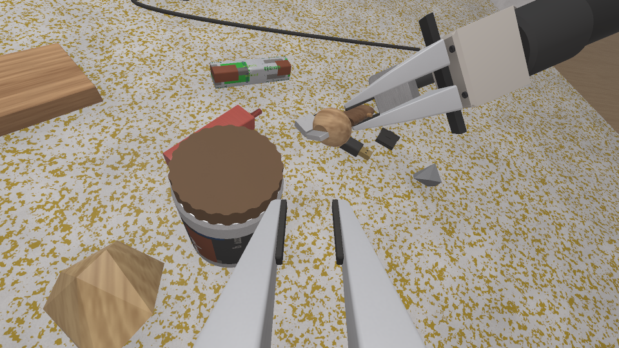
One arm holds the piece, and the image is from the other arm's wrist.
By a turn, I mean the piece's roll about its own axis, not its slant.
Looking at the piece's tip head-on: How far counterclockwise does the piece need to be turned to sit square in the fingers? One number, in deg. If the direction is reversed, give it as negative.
+18
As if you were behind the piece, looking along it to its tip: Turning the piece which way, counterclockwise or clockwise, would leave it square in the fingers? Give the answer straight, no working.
Clockwise
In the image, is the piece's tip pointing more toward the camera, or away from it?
Toward
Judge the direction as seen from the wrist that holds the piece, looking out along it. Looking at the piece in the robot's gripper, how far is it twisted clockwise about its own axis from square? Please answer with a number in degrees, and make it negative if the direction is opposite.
-18
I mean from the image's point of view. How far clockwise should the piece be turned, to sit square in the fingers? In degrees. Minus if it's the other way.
-18
